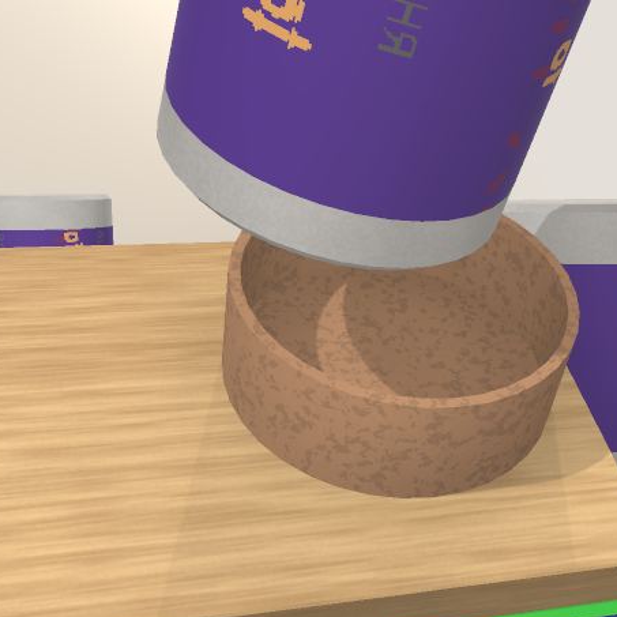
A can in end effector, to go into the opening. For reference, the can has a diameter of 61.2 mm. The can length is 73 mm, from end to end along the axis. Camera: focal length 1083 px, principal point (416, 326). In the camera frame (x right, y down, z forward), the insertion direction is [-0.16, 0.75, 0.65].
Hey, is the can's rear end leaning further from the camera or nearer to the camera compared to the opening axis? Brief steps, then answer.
If it were straight, the can would be seen about 57° from end-on
It's seen about 62° from end-on
Its rear end leans 62 - 57 = 5° further from the camera, so its leading end points nearer to the camera
So: Further
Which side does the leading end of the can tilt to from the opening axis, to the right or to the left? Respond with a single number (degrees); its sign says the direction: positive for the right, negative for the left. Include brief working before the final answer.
Leading end at (330, 171)
30 mm back along its center line: (378, 13)
If it were straight, that would be at (352, 12)
The difference has a component of 25.2 px to the right
At about 6.31 px/mm, that's 25.2 / 6.31 = 4.0 mm
Its rear end leans asin(4.0 / 30) = 8° that way, so its leading end points to the left
So: -8
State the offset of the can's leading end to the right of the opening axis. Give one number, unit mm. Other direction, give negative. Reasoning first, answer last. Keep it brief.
Leading end at (330, 171), opening at (407, 280)
Gap along the axis ≈ 21.0 mm
Pushed straight in, it lands at (318, 265)
Its miss has a component of 90.2 px to the left
Scale that way ≈ 5.3 px/mm
Offset = 90.2 / 5.3 = 17.0 mm
So: -17.0
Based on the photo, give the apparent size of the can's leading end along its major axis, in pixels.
327 px
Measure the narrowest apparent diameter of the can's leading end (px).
157 px
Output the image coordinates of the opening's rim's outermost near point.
(393, 394)
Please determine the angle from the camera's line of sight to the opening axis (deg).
52 degrees
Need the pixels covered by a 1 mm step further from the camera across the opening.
3.3
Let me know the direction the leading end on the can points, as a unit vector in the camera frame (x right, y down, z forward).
[-0.30, 0.77, 0.57]
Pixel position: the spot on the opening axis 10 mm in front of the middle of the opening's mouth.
(415, 238)
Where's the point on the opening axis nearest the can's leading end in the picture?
(426, 188)
